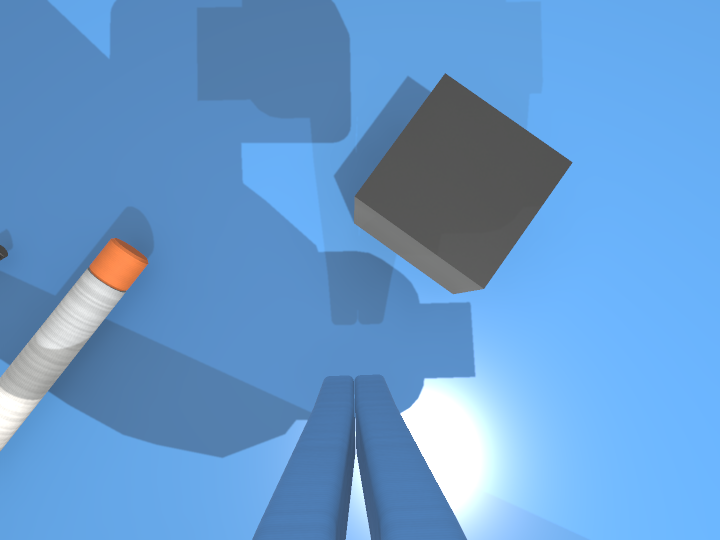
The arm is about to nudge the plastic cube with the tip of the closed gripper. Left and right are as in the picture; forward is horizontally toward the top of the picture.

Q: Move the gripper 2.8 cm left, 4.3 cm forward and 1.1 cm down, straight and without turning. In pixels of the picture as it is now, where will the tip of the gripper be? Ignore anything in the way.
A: (275, 275)

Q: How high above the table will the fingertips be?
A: 2.2 cm

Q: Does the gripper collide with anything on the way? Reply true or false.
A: false

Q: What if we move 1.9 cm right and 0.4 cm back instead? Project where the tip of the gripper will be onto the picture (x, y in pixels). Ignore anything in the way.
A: (411, 414)

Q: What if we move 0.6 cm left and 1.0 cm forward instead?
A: (336, 370)

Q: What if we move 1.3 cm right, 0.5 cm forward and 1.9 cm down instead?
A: (390, 377)

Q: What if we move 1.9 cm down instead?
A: (354, 392)

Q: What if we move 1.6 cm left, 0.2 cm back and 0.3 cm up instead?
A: (304, 408)
